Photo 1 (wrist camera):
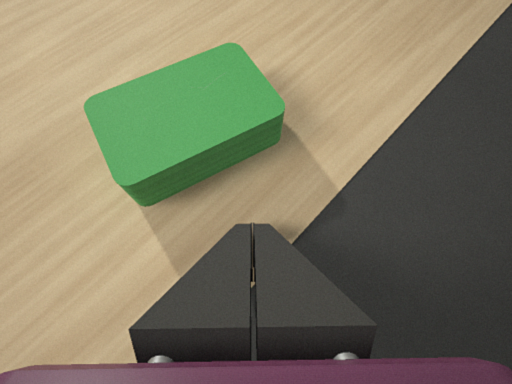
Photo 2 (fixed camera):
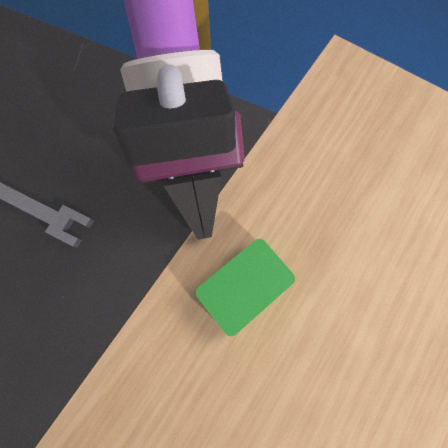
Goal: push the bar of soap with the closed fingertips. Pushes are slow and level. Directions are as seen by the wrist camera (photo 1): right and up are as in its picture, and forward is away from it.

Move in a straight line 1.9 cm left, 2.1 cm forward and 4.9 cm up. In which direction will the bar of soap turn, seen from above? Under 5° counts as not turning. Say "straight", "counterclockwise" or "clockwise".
counterclockwise

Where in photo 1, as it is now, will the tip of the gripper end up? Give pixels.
(215, 130)

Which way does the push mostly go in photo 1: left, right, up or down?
up

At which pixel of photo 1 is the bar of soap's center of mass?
(190, 121)
